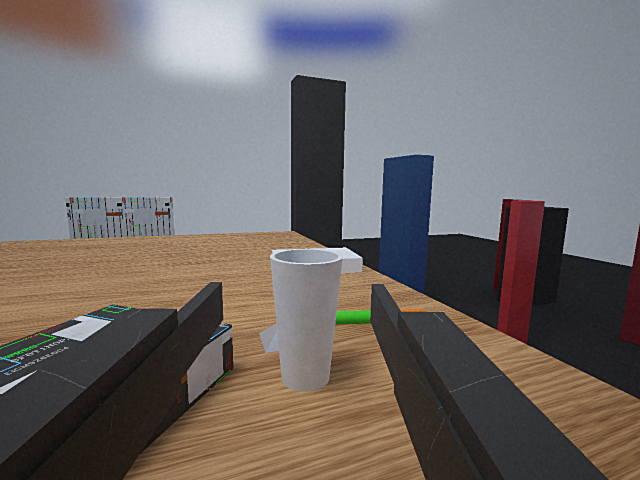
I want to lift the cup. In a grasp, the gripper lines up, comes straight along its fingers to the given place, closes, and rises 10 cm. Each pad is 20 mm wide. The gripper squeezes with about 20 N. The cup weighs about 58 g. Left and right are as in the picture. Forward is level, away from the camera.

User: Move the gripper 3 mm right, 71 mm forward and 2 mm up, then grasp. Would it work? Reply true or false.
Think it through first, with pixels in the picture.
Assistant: Open fingertips: (255, 264) and (360, 265)
Their height above the table: 113 mm
Way in: clear.
Between the pads: nothing. They close 7 mm short of it.
Answer: false
